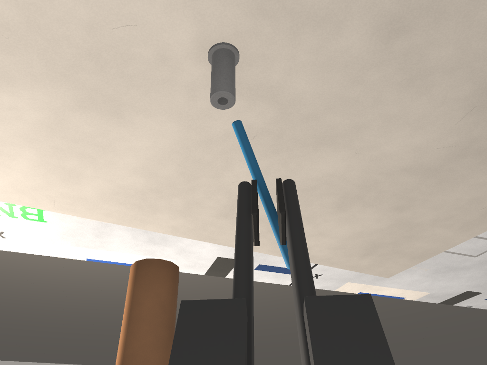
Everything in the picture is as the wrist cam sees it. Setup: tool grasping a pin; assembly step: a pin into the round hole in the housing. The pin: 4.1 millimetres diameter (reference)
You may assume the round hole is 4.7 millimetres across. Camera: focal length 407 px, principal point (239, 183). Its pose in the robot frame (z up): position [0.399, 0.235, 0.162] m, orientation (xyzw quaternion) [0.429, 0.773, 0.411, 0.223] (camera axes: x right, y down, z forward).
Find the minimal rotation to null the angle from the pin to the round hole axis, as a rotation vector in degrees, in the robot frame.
[31, -10, 0]
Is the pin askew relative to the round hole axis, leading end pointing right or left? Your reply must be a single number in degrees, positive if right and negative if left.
-21
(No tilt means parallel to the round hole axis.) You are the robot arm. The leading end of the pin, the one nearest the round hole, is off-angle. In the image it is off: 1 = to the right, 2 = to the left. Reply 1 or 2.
2
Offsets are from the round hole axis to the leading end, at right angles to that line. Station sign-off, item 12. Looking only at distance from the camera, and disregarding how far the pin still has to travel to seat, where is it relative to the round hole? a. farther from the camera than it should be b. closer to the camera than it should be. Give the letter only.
b
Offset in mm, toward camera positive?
9.4 mm
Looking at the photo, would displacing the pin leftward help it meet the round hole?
Yes
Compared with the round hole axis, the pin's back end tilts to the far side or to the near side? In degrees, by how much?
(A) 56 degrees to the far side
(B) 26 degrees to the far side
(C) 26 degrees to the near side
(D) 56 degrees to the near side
B
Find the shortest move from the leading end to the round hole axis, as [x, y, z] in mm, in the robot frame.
[11.0, 0.0, 0.0]
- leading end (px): (236, 121)
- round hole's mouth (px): (222, 101)
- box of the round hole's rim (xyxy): [217, 97, 228, 105]
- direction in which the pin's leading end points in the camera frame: [-0.35, -0.93, 0.13]
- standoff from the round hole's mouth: 20.8 mm
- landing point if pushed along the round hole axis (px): (235, 85)
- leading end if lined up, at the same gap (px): (222, 137)
